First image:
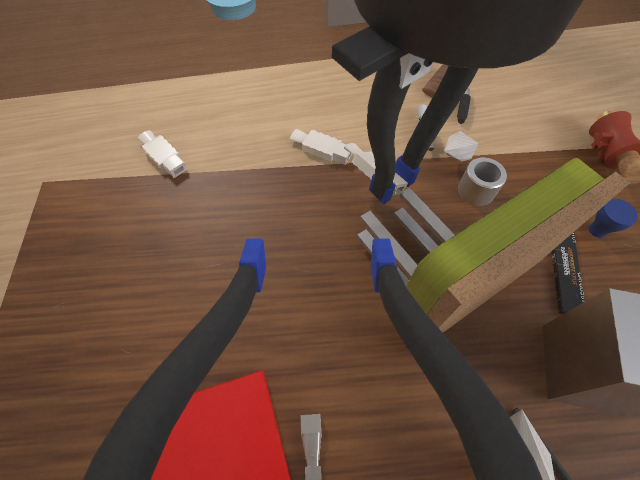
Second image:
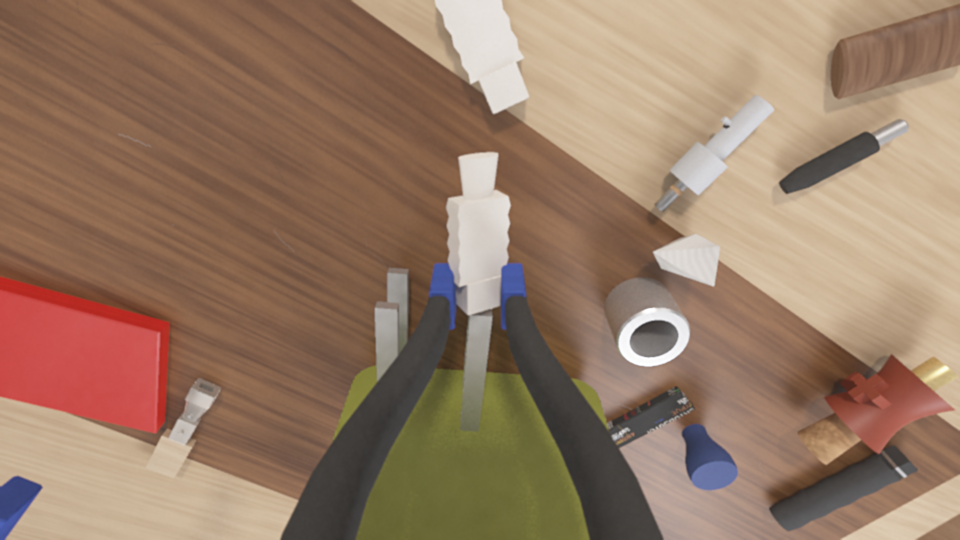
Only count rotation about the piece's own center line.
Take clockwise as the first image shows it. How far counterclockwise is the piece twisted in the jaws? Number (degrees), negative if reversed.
-30
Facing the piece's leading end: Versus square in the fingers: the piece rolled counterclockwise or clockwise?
clockwise
